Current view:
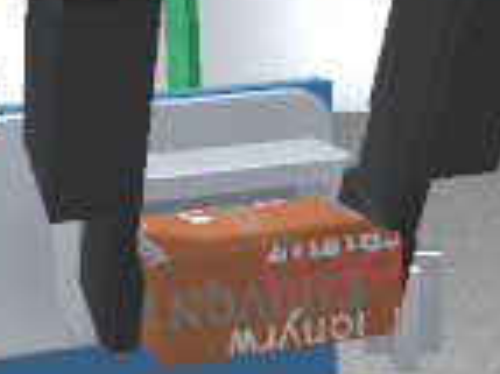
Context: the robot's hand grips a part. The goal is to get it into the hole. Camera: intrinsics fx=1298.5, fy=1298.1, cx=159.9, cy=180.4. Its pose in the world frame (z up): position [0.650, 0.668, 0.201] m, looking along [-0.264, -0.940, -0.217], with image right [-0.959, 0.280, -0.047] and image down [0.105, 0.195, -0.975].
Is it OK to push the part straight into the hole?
Yes. It's lined up and straight, so slide it straight in.
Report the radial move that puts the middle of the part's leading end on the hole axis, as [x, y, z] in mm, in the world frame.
[0.0, 0.0, 0.8]
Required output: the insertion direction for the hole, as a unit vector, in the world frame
[0.00, -1.00, 0.00]
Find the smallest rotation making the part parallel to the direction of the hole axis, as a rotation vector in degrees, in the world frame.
[0, 0, 0]
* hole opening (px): [219, 246]
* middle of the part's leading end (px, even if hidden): [222, 253]
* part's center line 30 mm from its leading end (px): [277, 295]
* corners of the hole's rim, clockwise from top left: [97, 208], [330, 181], [332, 282], [103, 313]
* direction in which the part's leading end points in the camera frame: [-0.28, -0.20, 0.94]
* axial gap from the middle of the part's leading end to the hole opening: 2.3 mm
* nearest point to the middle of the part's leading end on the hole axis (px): [222, 249]
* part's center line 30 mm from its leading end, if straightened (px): [277, 294]
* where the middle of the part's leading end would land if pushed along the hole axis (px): [219, 250]
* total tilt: 0°
